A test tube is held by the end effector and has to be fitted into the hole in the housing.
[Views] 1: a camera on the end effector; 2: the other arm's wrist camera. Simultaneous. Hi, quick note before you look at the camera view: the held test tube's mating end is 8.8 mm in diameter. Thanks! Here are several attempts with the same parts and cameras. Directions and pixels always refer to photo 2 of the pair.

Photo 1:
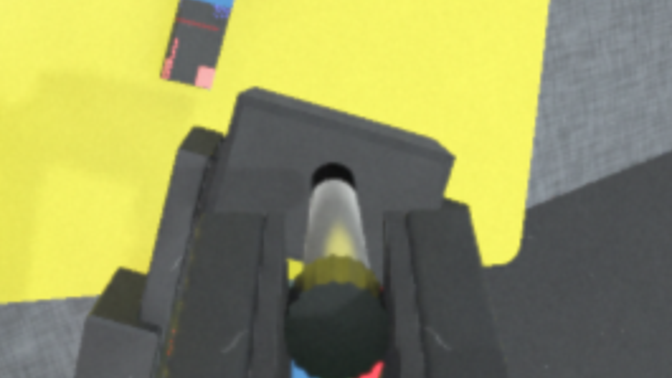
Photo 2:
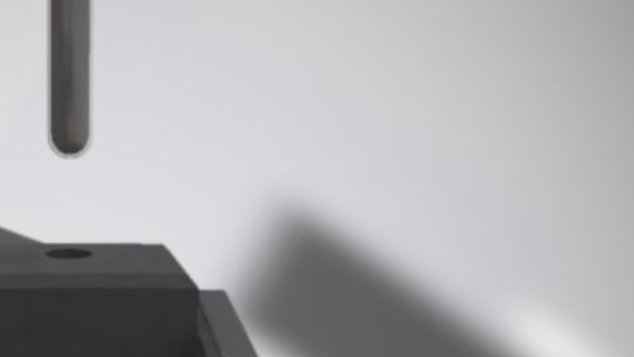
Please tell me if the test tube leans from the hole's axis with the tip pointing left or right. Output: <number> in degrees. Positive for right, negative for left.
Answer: -0.1

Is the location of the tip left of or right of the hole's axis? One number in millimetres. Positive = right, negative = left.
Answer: +0.3

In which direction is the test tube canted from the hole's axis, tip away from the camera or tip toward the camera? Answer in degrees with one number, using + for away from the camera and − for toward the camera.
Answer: 0.0
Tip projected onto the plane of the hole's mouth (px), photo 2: [70, 254]

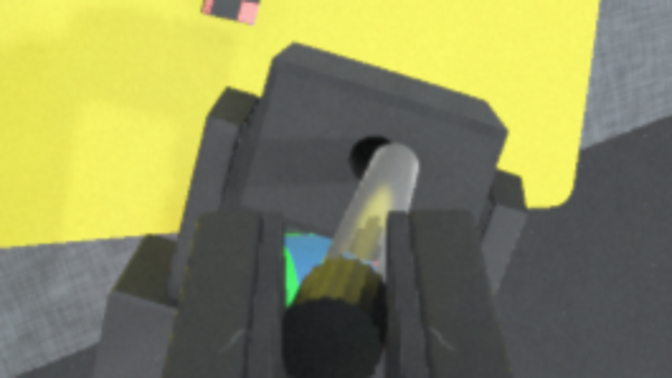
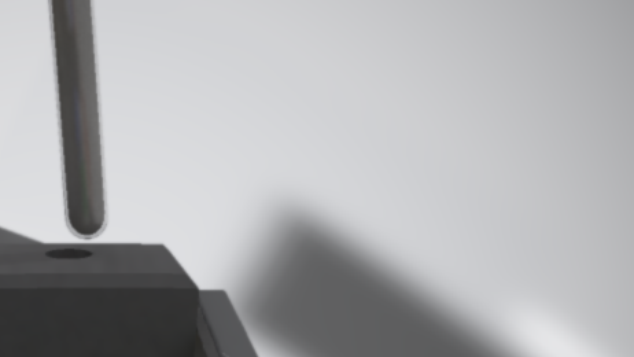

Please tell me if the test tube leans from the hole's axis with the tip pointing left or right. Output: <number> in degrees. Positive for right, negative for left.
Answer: +4.0

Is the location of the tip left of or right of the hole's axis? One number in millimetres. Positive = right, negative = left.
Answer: +4.0

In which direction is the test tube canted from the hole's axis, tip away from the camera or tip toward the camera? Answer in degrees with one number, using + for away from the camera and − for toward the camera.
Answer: +2.0
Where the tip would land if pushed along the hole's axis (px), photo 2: [87, 252]

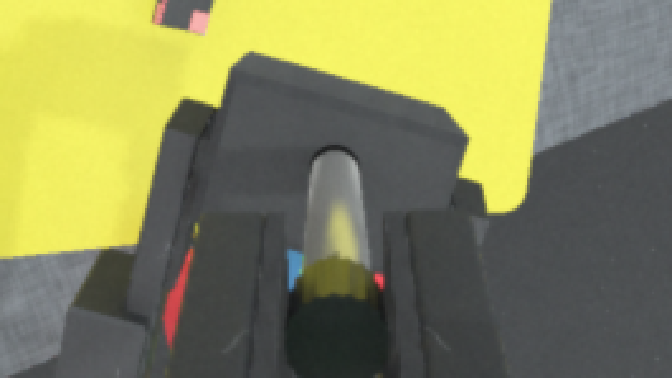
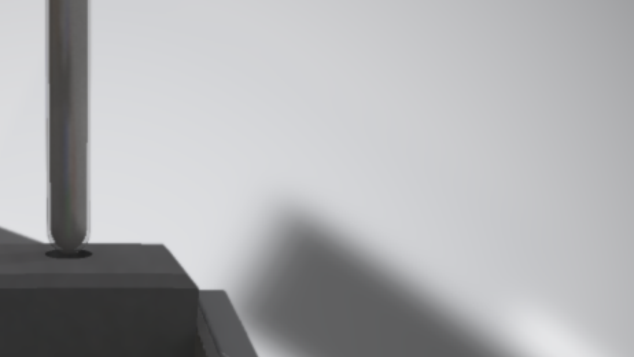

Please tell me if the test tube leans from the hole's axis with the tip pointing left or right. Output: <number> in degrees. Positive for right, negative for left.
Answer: 0.0

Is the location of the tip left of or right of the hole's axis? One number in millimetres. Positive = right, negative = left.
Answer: 0.0

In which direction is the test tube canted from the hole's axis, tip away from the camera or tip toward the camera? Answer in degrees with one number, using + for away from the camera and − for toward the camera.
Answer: 0.0
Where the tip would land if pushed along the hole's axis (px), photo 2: [68, 253]

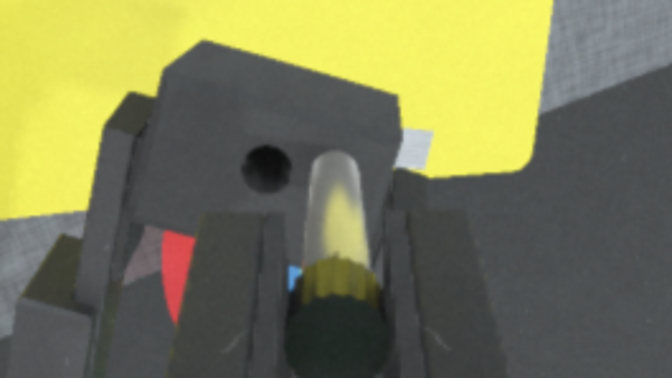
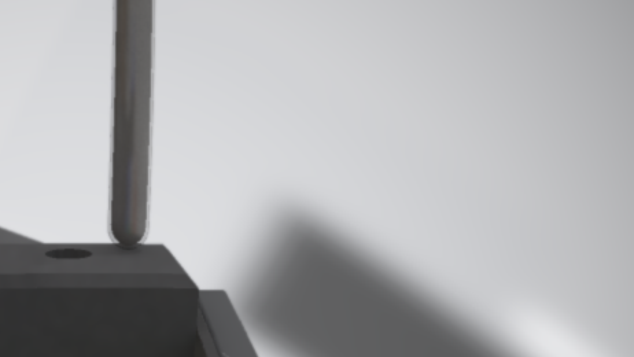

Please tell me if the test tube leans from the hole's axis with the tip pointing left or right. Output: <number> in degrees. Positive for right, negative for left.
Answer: -1.0

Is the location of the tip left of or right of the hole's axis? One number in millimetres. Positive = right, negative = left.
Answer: +12.3

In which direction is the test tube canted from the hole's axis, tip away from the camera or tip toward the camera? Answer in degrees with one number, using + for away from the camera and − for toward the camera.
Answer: -3.9
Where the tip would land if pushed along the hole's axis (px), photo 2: [127, 250]

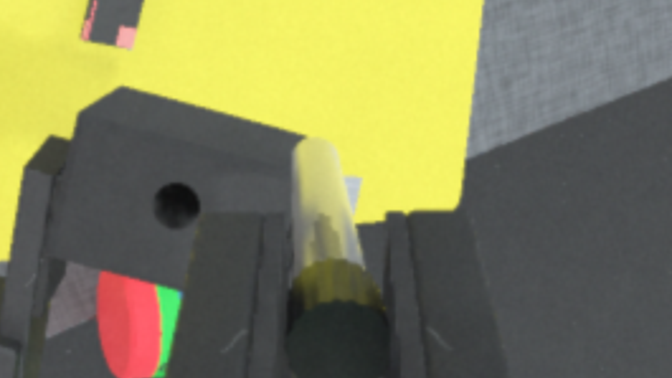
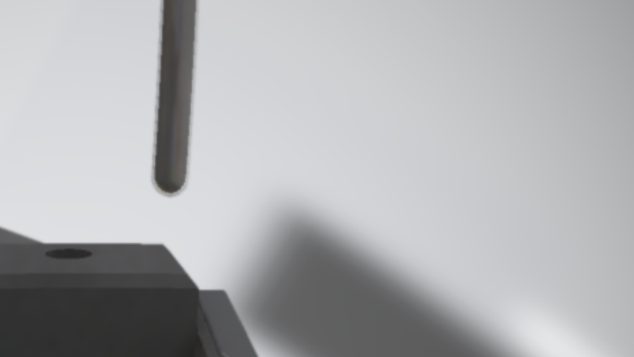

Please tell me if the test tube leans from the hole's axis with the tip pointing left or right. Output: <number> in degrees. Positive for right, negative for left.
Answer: -2.1

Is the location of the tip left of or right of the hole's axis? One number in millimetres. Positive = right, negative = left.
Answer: +21.7

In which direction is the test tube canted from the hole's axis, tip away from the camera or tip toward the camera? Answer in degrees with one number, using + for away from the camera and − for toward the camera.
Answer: +0.6
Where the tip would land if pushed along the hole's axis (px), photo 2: [167, 237]
